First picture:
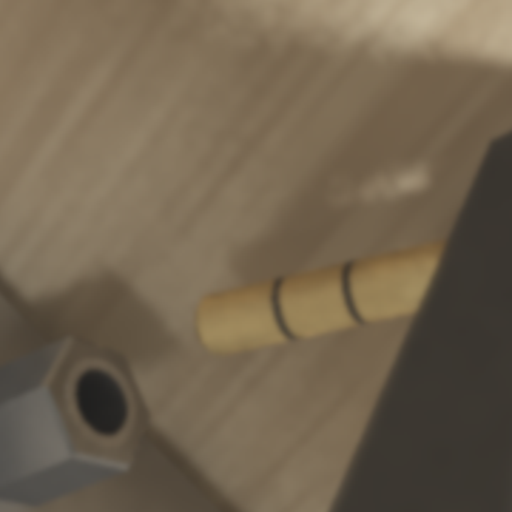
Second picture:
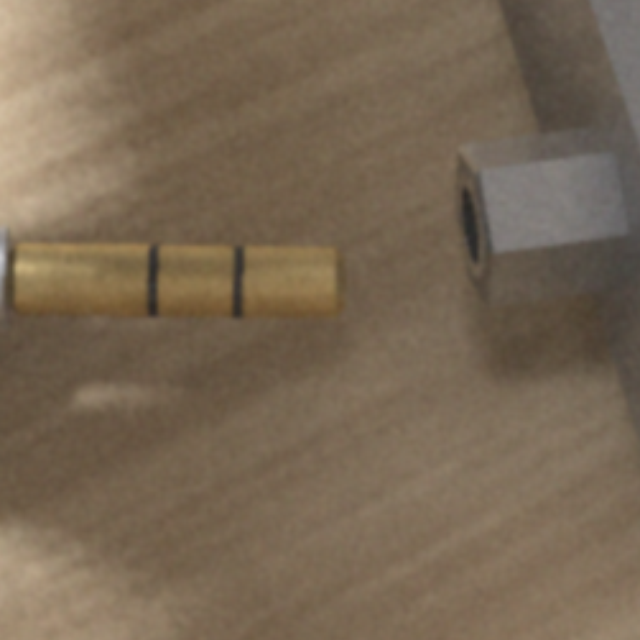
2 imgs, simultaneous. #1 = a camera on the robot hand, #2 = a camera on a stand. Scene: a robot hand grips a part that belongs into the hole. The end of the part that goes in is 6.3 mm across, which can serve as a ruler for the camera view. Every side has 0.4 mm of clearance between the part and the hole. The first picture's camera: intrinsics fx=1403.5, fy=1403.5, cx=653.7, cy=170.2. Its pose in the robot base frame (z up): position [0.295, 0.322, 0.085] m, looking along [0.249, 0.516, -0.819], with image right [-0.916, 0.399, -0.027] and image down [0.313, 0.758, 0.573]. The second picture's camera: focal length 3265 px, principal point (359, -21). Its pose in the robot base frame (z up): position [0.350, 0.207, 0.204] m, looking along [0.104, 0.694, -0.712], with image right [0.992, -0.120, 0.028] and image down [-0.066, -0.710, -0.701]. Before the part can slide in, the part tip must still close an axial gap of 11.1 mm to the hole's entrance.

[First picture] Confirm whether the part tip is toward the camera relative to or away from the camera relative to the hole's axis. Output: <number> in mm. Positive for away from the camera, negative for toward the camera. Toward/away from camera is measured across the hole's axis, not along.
5
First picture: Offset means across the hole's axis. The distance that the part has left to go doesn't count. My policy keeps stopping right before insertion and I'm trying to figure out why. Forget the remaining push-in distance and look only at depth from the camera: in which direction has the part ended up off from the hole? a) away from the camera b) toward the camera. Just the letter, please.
a
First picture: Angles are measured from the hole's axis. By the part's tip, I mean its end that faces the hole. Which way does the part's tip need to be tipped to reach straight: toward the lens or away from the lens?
Away from the lens, by 6°.
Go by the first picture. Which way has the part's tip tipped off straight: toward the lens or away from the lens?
Toward the lens, by 6°.
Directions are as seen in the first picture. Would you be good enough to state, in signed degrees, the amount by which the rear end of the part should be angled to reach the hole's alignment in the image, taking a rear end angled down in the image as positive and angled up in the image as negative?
-9°
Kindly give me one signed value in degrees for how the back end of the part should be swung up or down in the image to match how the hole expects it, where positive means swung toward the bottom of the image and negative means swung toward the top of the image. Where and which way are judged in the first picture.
-9°
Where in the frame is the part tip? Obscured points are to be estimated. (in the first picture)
(206, 327)
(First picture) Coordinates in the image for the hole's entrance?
(101, 402)
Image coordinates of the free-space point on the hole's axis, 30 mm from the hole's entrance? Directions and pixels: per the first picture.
(347, 298)
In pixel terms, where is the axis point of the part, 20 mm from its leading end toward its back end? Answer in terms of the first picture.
(388, 285)
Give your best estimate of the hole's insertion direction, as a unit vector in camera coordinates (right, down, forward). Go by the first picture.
[-0.88, 0.37, 0.29]
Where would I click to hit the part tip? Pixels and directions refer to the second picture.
(345, 283)
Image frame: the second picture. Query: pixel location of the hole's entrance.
(470, 225)
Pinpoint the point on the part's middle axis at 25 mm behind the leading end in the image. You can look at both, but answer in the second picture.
(63, 280)
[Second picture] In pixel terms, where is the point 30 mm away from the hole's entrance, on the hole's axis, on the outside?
(133, 271)
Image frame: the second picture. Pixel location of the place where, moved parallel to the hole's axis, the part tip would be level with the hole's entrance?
(467, 266)
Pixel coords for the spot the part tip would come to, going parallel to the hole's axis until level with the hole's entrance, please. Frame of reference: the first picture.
(121, 363)
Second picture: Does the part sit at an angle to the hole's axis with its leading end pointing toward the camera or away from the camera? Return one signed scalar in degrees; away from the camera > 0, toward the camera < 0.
-7
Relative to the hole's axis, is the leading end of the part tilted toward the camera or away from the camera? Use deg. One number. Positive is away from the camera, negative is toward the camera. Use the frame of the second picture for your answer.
-7
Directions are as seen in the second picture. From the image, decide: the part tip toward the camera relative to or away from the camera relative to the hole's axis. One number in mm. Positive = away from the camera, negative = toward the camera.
4
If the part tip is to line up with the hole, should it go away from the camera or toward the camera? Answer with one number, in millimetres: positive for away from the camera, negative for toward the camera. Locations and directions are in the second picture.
-4
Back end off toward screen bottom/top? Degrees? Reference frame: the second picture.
Toward screen top, 8°
